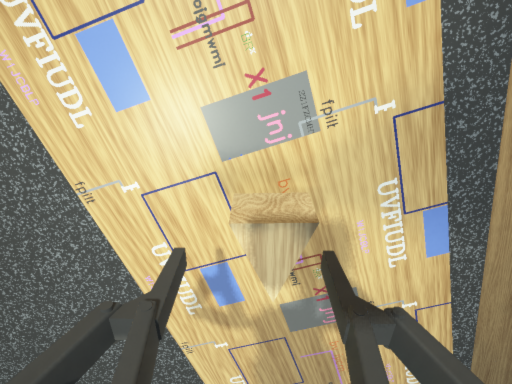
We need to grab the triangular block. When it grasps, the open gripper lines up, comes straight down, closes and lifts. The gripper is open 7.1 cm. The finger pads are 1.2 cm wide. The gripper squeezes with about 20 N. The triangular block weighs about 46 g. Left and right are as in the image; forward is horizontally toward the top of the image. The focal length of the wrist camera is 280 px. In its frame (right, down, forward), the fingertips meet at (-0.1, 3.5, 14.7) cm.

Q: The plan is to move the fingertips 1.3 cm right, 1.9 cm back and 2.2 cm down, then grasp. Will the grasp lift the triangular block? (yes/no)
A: no

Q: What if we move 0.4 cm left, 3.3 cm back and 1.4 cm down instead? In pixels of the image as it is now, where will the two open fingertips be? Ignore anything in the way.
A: (190, 285) and (304, 288)

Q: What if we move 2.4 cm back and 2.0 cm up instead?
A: (182, 321) and (324, 324)

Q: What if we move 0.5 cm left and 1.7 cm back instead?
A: (180, 281) and (309, 284)

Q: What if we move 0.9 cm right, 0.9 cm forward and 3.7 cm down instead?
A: (212, 207) and (325, 209)

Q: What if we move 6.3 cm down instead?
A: (206, 201) and (303, 203)

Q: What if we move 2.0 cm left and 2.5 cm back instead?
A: (156, 291) and (282, 294)

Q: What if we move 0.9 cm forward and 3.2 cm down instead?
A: (196, 211) and (312, 213)

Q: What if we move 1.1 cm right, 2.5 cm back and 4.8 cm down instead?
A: (220, 242) and (319, 244)
